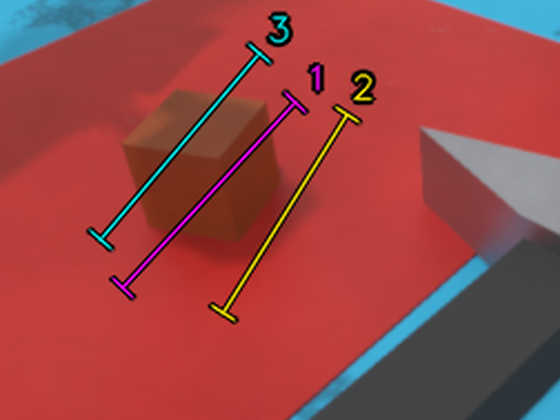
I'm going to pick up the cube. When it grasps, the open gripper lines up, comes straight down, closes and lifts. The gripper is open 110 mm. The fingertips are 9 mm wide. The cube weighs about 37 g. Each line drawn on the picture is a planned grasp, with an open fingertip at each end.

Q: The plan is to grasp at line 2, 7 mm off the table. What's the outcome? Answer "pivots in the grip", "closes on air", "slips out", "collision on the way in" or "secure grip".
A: closes on air
